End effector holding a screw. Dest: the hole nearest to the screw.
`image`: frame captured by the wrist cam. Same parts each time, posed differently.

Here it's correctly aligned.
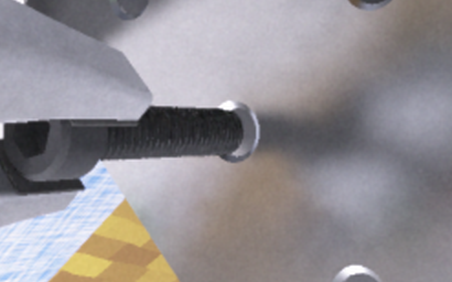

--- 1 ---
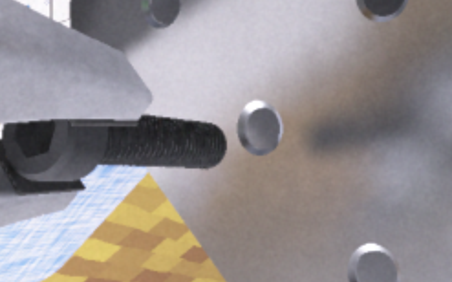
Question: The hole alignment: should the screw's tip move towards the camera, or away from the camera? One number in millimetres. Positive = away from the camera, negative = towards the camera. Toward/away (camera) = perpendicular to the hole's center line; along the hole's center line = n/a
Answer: 2.9

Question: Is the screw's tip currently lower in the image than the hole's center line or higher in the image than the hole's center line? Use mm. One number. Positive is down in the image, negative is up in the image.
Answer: 3.4

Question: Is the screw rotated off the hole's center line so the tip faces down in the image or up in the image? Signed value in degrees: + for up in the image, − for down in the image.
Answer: -5
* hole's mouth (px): (259, 128)
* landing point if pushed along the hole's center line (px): (270, 142)
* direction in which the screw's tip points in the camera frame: [0.45, 0.06, 0.89]

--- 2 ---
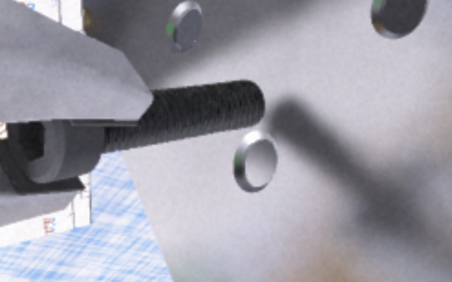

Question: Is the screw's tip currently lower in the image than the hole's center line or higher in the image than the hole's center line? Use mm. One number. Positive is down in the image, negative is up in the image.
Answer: -11.2

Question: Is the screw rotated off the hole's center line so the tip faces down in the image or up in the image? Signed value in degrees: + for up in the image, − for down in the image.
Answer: 18
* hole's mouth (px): (255, 161)
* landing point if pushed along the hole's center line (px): (264, 108)
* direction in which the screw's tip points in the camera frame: [0.64, -0.13, 0.76]

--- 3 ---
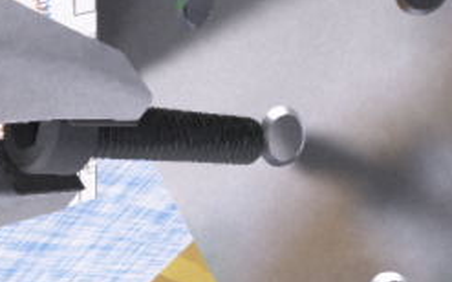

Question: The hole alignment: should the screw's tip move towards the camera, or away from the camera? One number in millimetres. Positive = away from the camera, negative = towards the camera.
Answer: -0.3

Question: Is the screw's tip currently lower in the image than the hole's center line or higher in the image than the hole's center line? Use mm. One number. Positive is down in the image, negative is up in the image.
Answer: 2.2

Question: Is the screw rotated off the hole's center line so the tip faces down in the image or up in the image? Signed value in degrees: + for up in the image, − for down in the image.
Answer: 4
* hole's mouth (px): (280, 136)
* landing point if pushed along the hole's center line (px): (277, 146)
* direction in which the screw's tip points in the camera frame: [0.65, 0.06, 0.75]

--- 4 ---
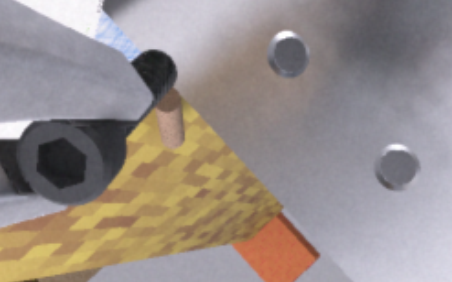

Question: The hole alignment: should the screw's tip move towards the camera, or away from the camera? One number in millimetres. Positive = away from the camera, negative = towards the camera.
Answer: -4.8

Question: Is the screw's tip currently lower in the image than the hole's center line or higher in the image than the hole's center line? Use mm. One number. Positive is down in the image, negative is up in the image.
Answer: -1.8

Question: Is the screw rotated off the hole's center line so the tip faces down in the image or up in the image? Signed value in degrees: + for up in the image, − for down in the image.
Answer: 13
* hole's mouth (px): (288, 55)
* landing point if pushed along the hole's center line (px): (271, 51)
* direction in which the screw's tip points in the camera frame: [0.14, -0.35, 0.93]

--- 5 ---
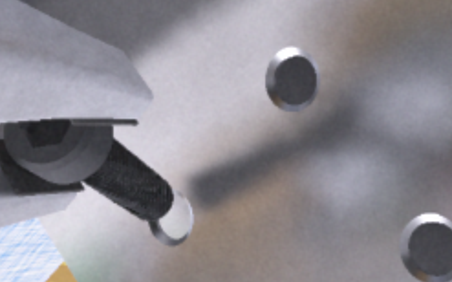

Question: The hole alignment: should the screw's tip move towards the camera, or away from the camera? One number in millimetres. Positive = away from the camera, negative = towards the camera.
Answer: 2.6

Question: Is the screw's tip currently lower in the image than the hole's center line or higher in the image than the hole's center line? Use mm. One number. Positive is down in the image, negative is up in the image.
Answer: -4.4

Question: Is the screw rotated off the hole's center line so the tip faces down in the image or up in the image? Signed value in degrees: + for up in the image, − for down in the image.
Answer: -16
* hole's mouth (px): (169, 217)
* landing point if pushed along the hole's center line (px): (176, 196)
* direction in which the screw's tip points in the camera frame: [0.18, 0.31, 0.93]

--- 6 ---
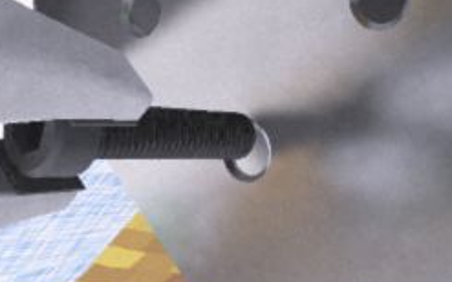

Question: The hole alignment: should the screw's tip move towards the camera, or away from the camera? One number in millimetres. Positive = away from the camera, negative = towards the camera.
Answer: 1.2

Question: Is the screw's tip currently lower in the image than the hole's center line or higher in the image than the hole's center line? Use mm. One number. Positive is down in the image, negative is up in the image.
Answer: -3.4

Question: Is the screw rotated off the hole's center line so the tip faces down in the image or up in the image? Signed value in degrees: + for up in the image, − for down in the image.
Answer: -4
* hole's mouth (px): (245, 151)
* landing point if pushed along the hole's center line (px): (249, 135)
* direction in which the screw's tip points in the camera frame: [0.60, 0.03, 0.80]

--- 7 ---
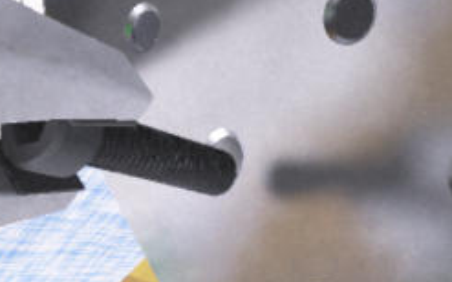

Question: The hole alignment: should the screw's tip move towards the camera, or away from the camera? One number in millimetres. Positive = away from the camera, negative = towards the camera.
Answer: 8.5

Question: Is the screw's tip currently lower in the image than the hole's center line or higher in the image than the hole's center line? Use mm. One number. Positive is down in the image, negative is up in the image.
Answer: 3.5

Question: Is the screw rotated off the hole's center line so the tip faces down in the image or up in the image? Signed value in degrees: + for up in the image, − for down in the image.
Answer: -6
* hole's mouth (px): (222, 157)
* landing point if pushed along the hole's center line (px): (249, 176)
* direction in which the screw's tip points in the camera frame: [0.52, 0.21, 0.83]
